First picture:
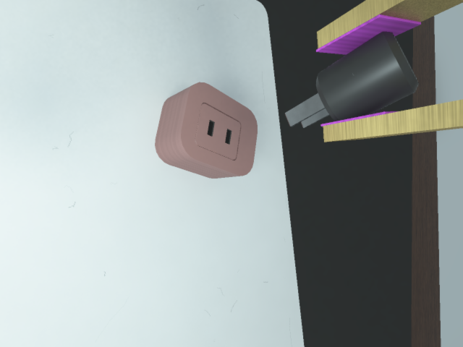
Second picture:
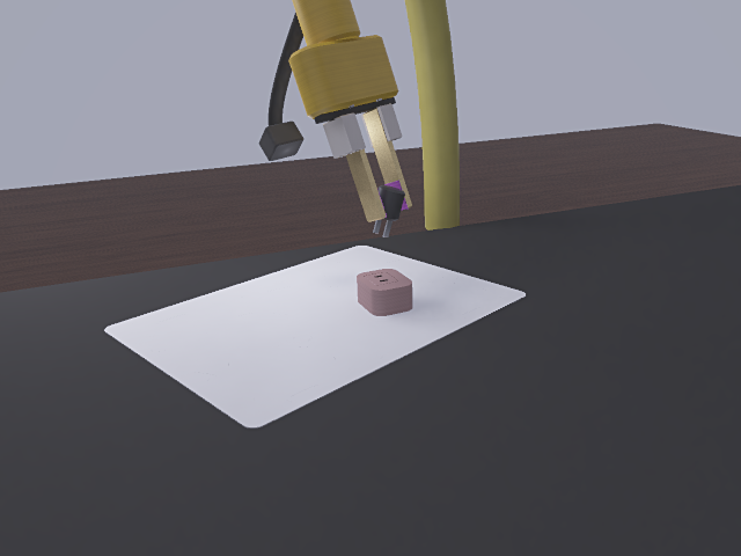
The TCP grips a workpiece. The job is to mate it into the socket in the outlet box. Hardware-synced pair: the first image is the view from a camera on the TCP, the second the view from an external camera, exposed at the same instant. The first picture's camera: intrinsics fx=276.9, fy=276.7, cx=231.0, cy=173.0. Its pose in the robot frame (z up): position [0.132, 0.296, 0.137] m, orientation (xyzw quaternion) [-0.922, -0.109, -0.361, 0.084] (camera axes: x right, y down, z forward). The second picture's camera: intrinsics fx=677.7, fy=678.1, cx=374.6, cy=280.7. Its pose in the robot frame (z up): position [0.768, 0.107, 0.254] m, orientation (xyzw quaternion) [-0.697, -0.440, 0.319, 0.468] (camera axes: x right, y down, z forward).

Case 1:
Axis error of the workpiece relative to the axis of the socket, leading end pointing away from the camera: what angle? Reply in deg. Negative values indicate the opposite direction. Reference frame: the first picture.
-10
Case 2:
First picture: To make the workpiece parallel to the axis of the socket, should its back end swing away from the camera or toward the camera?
toward
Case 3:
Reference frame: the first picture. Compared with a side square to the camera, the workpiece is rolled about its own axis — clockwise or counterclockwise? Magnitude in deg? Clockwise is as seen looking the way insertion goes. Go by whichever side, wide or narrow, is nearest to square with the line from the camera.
clockwise, 16°
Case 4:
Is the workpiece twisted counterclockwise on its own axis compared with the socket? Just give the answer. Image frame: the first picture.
yes
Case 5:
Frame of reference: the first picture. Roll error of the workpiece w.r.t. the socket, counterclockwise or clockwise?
counterclockwise
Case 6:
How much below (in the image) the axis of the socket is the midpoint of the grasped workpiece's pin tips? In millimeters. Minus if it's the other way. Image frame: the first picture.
4
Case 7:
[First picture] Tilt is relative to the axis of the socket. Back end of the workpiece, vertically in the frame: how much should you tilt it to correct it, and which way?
15°, down
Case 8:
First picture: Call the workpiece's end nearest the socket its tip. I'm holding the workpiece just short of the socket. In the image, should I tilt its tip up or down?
Up
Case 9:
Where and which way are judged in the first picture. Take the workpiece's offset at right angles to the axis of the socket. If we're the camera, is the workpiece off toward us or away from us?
away from us
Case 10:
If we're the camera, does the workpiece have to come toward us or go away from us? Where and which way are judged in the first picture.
toward us
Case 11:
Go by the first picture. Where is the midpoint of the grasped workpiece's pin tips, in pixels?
[294, 121]
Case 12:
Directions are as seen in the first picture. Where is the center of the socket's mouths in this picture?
[219, 132]
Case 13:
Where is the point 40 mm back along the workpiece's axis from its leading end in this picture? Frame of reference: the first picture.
[392, 66]
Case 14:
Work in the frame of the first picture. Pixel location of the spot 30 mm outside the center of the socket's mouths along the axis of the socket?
[262, 120]
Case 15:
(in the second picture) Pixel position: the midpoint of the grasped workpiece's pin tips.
[380, 235]
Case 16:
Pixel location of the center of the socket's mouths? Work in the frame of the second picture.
[381, 278]
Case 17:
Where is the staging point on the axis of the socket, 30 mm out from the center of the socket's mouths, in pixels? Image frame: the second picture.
[380, 248]
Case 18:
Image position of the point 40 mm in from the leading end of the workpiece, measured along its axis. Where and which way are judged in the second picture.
[391, 192]
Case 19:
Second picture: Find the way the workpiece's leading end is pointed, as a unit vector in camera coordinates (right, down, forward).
[-0.25, 0.94, 0.24]
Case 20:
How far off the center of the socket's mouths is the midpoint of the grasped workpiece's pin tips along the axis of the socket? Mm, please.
44 mm
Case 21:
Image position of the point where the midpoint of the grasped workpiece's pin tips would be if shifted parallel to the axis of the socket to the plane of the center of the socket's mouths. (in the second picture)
[381, 280]
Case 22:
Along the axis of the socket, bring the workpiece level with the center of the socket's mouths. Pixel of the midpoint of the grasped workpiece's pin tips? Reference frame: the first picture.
[226, 138]
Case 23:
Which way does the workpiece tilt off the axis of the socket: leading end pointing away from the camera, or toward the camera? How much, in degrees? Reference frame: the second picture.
toward, 7°
